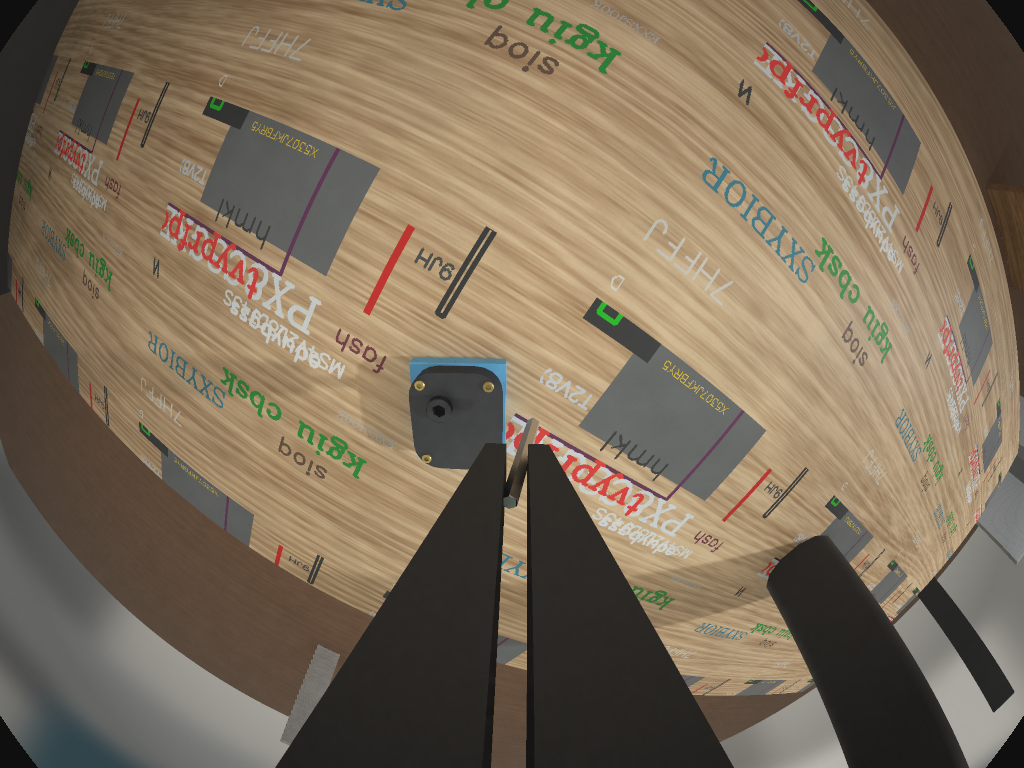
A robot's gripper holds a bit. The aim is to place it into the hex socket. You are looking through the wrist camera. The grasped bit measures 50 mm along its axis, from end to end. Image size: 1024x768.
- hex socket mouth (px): (438, 411)
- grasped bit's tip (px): (533, 423)
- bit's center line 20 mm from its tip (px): (525, 448)
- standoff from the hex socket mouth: 0.95 cm
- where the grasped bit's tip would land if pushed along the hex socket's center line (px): (532, 412)
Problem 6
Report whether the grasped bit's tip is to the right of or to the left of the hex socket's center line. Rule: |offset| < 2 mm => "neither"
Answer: right
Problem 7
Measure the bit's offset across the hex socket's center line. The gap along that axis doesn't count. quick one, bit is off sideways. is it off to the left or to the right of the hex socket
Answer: to the right
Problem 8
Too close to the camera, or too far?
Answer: Too close.
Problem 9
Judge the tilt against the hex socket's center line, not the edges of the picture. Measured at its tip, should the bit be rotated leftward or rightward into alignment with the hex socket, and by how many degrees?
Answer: Leftward, 9.1°
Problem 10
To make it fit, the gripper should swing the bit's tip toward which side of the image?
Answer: Left
